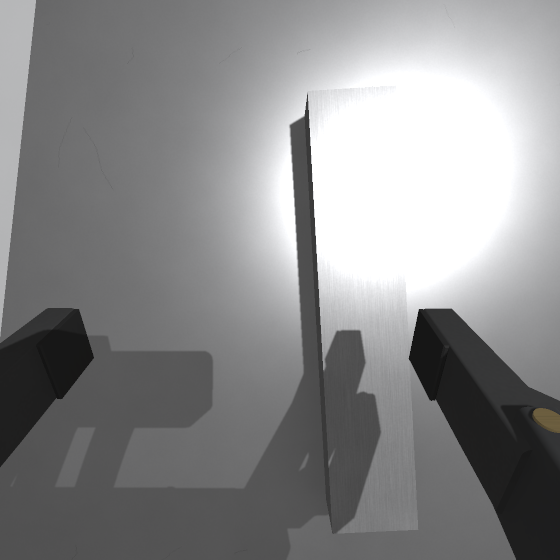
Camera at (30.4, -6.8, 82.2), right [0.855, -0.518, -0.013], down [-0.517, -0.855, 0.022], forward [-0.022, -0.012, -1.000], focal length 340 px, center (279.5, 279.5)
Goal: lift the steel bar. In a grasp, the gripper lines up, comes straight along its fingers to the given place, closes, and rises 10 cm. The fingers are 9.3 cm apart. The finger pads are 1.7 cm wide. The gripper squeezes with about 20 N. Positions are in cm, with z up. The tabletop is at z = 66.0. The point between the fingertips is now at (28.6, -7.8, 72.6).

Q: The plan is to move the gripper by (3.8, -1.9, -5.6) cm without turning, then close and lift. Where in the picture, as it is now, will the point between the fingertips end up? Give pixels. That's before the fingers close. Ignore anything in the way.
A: (356, 303)

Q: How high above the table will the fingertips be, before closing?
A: 1.0 cm

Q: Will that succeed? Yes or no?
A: Yes

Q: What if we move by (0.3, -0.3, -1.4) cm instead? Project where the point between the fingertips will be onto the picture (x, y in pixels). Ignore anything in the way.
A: (267, 329)

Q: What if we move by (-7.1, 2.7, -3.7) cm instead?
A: (70, 351)

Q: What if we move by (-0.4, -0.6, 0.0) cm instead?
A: (248, 357)

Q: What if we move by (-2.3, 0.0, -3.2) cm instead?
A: (207, 349)

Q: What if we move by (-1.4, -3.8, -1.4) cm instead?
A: (277, 448)

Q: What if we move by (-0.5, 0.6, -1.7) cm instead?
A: (232, 316)
